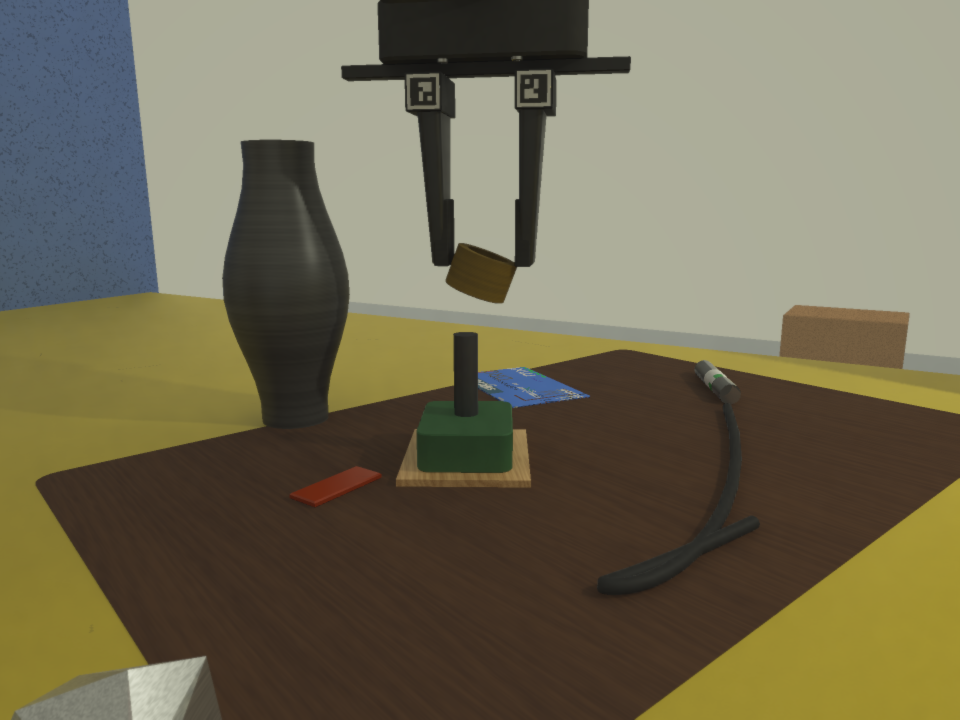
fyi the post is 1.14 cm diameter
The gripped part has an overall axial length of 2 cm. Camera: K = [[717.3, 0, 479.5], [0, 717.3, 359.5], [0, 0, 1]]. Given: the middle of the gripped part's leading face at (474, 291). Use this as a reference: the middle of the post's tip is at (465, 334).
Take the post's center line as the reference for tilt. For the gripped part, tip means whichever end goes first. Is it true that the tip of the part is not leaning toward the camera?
Yes
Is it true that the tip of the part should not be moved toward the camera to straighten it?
No
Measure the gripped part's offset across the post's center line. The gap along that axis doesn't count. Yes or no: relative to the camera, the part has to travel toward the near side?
Yes
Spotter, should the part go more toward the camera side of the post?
Yes
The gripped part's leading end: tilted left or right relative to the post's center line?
left
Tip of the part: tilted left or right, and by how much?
Left by 20°
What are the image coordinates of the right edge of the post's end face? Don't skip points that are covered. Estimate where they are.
(477, 333)
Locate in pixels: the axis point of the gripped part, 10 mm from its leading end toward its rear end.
(481, 273)
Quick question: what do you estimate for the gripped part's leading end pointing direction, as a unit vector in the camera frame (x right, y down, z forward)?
[-0.34, 0.90, 0.26]
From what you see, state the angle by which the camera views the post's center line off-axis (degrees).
79
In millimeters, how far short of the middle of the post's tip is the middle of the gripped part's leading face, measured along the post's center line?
15.5 mm
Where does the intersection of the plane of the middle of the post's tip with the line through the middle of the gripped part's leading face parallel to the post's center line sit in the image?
(474, 322)
